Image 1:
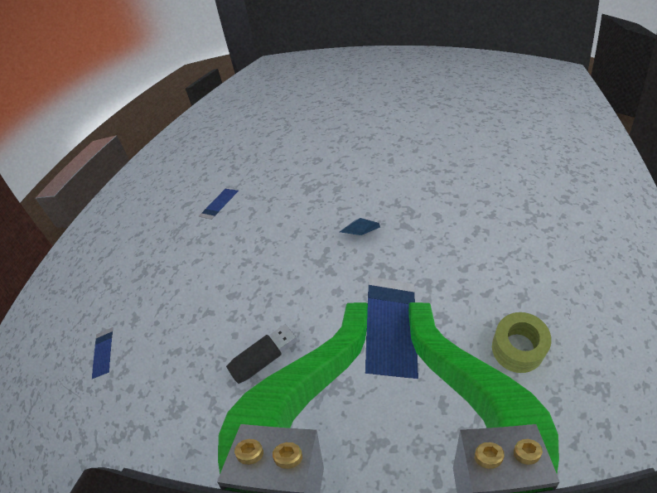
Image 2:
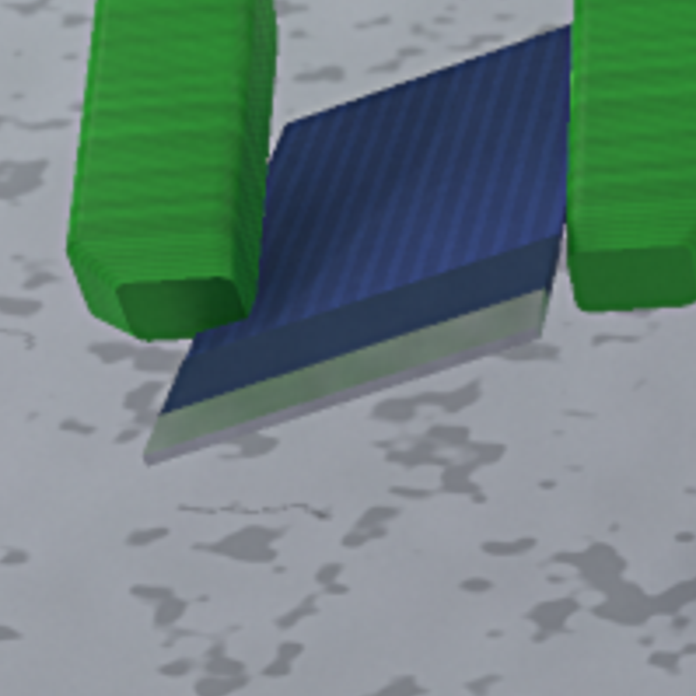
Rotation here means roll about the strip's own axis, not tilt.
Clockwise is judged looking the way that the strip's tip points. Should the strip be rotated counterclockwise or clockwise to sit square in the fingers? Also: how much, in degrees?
15° counterclockwise
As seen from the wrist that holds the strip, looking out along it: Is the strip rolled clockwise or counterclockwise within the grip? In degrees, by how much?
15° clockwise
